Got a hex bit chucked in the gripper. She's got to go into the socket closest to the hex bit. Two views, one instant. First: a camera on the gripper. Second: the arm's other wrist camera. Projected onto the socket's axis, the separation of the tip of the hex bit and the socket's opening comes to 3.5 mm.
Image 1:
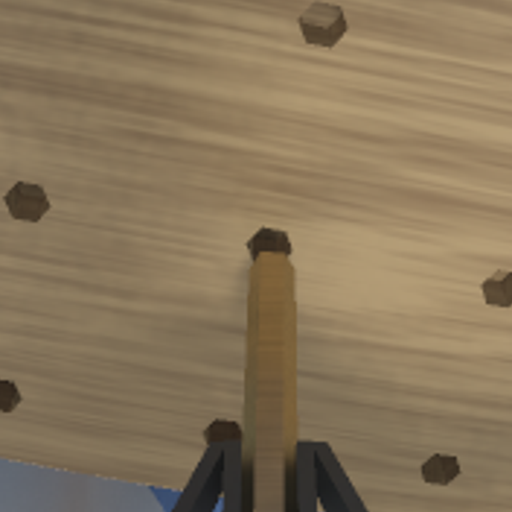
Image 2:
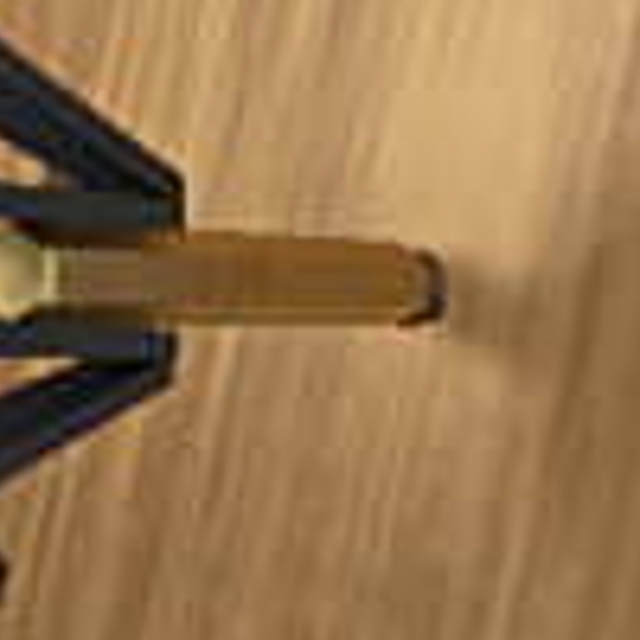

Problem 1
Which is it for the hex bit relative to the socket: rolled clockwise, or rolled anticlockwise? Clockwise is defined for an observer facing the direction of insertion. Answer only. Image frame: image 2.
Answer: Anticlockwise
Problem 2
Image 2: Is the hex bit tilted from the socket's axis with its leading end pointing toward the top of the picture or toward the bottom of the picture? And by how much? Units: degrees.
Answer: Up, 1 deg
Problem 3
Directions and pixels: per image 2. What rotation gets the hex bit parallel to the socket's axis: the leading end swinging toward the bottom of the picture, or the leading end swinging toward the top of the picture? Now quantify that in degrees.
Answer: Down, 1 deg
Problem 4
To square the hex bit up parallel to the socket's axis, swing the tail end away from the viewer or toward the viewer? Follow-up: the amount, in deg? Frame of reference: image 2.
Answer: Away, 4 deg
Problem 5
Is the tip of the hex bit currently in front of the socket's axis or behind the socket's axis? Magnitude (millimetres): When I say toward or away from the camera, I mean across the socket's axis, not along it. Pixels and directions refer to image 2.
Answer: In front, 1 mm
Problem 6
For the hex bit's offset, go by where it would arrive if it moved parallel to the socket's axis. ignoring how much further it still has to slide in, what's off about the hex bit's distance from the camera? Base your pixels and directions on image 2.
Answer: it's too close
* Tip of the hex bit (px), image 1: (272, 267)
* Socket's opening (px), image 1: (269, 247)
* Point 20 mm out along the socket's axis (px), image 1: (271, 340)
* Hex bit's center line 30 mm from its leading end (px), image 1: (270, 439)
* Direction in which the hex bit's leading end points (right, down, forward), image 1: [0.02, -0.48, 0.88]
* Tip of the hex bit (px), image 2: (398, 283)
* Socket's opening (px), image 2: (413, 288)
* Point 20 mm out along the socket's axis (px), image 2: (257, 278)
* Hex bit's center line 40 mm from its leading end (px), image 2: (80, 275)
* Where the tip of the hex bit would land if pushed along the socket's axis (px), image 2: (423, 284)
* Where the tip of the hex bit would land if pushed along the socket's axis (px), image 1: (271, 252)
